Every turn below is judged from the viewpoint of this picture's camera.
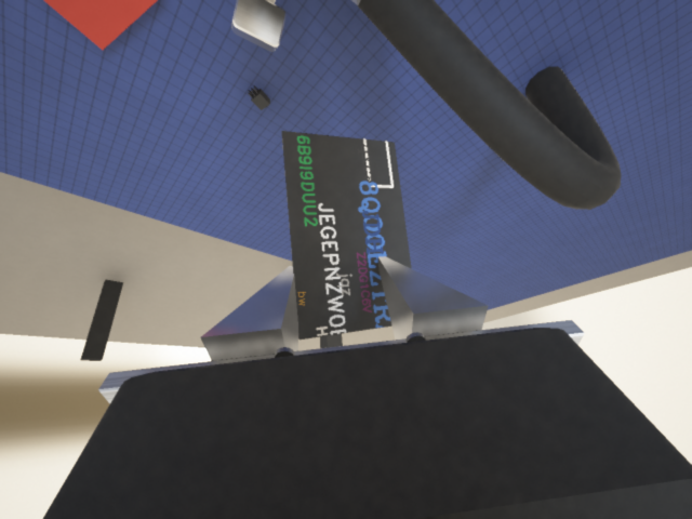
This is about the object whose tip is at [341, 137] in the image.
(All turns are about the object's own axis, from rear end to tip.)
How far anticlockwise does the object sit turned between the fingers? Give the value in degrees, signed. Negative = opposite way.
-18

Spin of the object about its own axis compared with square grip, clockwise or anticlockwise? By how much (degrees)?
18° clockwise
